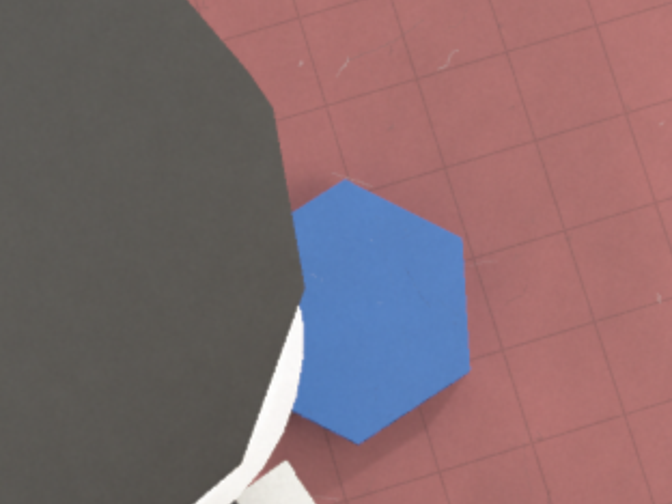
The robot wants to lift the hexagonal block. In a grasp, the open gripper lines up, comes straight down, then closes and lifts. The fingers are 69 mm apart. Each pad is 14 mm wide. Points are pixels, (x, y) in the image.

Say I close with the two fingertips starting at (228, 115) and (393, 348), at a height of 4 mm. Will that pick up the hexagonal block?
No.
